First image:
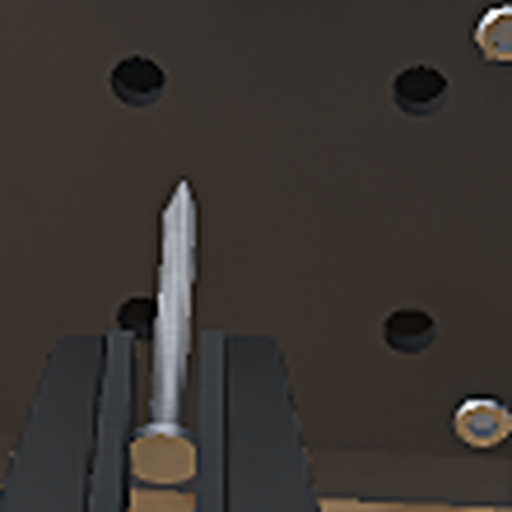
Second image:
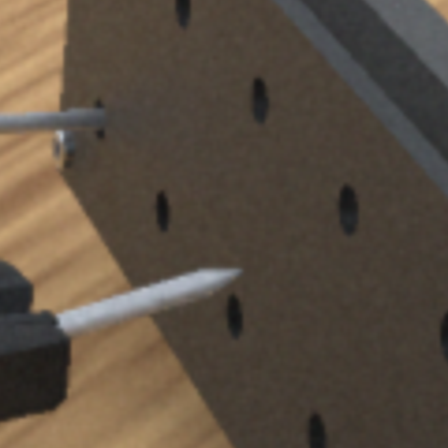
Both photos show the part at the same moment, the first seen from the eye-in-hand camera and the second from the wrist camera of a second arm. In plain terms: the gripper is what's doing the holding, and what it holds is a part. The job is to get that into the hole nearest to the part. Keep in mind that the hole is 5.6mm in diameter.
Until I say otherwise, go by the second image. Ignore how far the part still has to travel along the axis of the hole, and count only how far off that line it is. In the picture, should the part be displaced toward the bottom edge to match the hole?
No
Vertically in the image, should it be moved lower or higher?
Higher
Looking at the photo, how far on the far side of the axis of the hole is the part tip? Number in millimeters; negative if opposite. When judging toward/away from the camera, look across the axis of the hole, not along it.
-3.7
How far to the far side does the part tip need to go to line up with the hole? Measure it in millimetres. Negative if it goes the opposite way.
3.7
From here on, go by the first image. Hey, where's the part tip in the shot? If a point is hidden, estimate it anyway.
[183, 182]
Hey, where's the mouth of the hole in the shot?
[137, 81]
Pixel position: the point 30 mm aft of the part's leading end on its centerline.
[163, 453]
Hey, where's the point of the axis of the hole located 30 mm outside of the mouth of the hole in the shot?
[91, 246]
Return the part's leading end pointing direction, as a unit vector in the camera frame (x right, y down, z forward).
[0.03, -0.56, 0.83]
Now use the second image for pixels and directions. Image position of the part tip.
[242, 271]
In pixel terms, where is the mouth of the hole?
[348, 210]
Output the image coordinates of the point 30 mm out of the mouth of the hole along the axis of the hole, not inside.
[75, 226]
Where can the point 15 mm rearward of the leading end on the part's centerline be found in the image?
[105, 314]
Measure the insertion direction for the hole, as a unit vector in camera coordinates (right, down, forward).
[0.94, -0.08, 0.34]
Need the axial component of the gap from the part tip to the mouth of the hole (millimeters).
13.6 mm
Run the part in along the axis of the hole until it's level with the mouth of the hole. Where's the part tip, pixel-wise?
[364, 263]
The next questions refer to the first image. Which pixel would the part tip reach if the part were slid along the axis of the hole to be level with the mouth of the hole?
[197, 113]
